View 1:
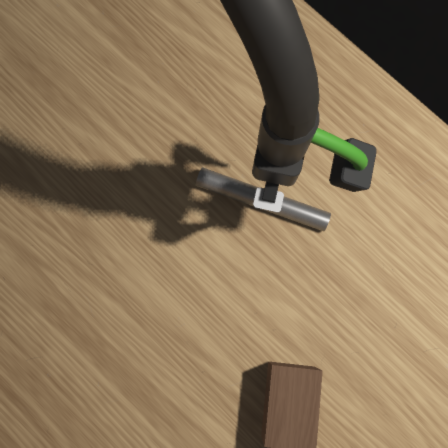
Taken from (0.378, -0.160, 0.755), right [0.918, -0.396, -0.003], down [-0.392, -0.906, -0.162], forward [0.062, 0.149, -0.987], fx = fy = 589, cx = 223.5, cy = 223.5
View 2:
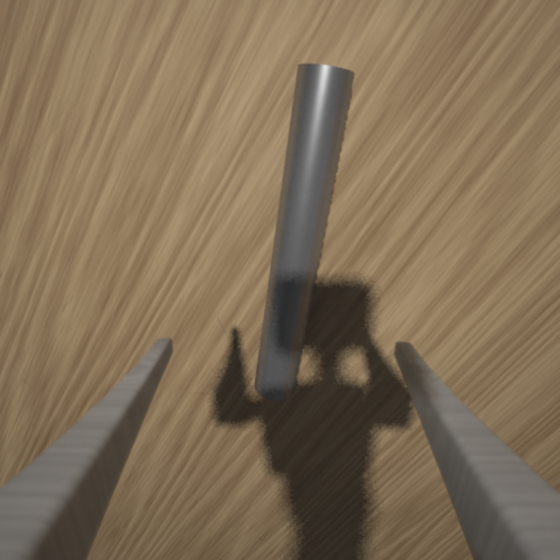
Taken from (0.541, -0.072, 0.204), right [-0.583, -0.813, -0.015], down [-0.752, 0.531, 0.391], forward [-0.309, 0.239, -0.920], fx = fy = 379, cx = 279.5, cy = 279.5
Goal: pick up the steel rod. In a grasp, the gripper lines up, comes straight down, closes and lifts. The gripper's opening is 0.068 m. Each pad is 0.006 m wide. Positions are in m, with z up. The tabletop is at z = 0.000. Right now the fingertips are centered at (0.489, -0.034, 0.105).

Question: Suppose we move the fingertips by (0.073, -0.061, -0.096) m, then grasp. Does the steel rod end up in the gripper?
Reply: No.
